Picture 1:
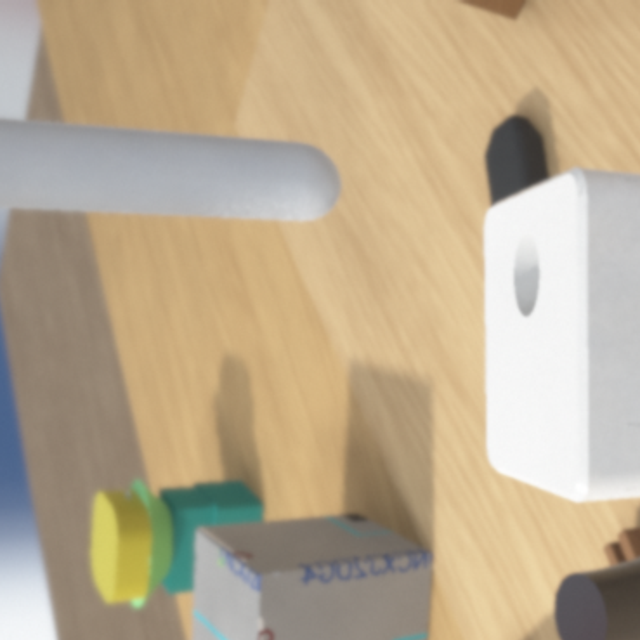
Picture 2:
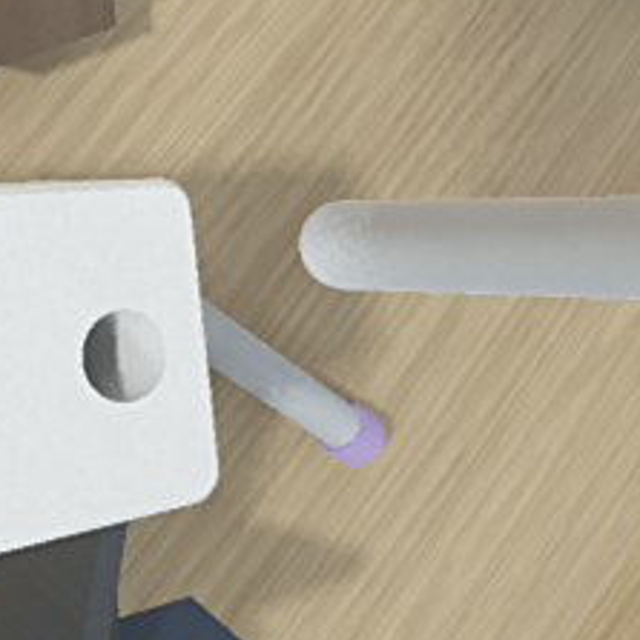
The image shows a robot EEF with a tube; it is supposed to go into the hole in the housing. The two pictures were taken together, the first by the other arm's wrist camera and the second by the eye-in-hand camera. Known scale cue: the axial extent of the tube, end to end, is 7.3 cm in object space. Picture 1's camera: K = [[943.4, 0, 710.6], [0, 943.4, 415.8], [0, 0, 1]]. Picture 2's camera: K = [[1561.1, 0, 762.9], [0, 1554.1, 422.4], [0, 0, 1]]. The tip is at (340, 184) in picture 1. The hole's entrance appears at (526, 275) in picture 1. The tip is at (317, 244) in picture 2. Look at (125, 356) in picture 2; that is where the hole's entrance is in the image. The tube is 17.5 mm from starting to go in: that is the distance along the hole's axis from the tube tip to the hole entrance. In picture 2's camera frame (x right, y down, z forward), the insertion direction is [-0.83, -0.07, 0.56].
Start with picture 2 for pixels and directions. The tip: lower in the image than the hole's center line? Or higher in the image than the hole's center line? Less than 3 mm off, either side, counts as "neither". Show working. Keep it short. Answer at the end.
Tip at (317, 244), hole at (125, 356)
Gap along the axis ≈ 17.5 mm
Pushed straight in, it lands at (201, 243)
Its miss has a component of 116.5 px toward the top of the picture
Scale that way ≈ 10.17 px/mm
Offset = 116.5 / 10.17 = 11.5 mm
Answer: higher
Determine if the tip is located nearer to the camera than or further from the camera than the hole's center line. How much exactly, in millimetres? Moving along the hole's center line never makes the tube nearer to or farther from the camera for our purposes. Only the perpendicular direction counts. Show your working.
Picture 2: tip at (317, 244), hole at (125, 356)
Picture 1: tip at (340, 184), hole at (526, 275)
Let g be the gap along the axis, d the offset away from picture 2's camera, and s the offset downward in picture 2
s ≈ -11.5 mm
In picture 2 it looks 15.9 mm out along the axis: 0.55 g + 0.83 d + 0.05 s = 15.9
In picture 1 it looks 20.0 mm out along the axis: 0.95 g - 0.02 d - 0.31 s = 20.0
Solving: g = 17.5 mm, d = 8.3 mm
Answer: 8.3 mm further
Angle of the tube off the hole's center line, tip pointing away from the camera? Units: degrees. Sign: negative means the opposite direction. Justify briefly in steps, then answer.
Tip at (317, 244)
30 mm back along its center line: (552, 247)
If it were straight, that would be at (558, 247)
The difference has a component of 5.5 px nearer to the camera
At about 8.15 px/mm, that's 5.5 / 8.15 = 0.7 mm
Its back end leans asin(0.7 / 30) = 1° that way, so its tip points further from the camera
Answer: +1
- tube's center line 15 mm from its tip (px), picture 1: (182, 174)
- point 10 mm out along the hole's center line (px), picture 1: (433, 271)
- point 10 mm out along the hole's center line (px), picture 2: (189, 361)
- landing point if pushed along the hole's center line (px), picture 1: (498, 197)
